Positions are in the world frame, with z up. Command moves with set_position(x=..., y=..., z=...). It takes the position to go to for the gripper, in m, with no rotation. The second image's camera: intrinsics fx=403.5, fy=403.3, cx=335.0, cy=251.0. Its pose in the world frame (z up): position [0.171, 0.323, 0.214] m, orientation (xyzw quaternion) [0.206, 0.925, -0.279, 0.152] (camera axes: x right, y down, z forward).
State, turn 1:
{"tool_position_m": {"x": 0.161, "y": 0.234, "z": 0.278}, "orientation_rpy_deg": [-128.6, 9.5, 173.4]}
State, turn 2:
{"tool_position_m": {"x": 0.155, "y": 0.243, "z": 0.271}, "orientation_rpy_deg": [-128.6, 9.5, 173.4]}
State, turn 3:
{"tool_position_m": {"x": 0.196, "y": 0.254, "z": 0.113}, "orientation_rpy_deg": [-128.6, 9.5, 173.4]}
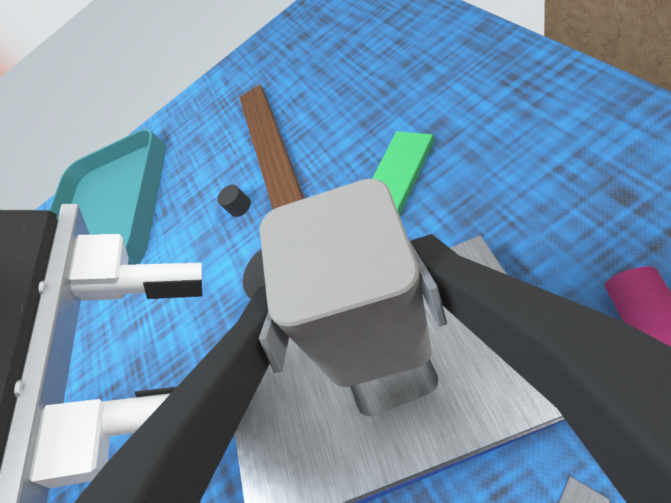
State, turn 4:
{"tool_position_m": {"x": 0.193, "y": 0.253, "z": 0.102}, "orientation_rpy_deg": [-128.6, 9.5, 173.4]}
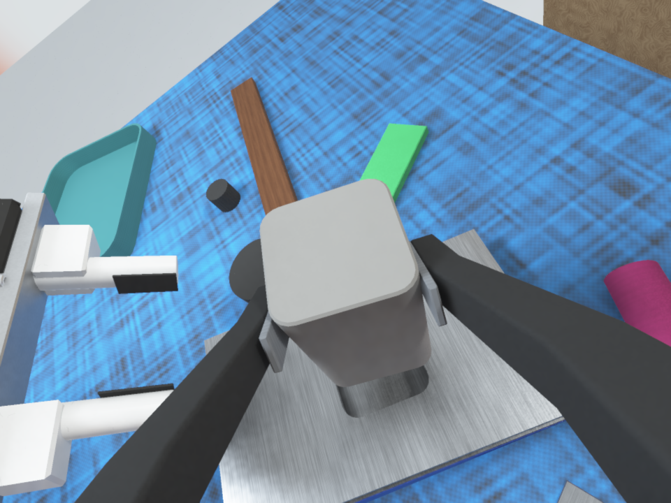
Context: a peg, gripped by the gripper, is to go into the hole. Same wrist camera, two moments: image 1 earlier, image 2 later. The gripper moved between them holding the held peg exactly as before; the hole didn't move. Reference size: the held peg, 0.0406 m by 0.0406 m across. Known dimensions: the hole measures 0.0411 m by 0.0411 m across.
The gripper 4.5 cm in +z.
set_position(x=0.193, y=0.253, z=0.147)

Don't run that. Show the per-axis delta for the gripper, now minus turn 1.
{"x": 0.032, "y": 0.019, "z": -0.176}
